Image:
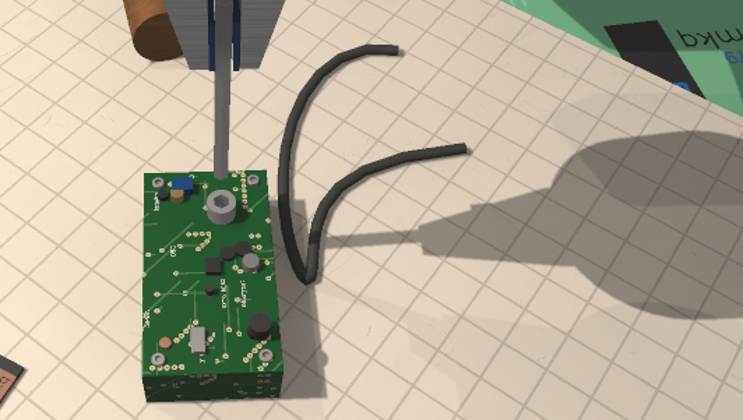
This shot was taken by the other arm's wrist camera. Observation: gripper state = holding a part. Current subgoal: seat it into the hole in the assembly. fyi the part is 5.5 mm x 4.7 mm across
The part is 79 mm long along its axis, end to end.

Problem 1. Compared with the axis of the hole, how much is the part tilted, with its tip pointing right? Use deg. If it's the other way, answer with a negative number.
0
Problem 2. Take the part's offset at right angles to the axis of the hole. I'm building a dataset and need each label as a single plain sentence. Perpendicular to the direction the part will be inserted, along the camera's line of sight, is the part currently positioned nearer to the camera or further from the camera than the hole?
It is positioned nearer to the camera.
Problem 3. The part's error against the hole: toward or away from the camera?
Toward
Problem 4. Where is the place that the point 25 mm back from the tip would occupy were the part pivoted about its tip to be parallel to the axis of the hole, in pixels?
(221, 127)
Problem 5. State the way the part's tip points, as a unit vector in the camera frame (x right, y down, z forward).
[-0.02, 0.55, 0.84]
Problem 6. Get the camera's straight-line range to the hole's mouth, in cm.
31.3 cm
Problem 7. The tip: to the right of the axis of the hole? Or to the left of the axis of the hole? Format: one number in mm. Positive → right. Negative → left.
-0.3
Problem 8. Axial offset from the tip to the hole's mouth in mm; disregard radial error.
19.4 mm
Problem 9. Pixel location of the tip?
(220, 174)
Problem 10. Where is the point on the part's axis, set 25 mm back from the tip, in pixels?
(221, 127)
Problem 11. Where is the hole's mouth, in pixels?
(221, 201)
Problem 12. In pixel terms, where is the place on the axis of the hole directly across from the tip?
(221, 169)
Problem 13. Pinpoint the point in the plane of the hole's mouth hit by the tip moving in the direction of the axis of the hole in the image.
(220, 206)
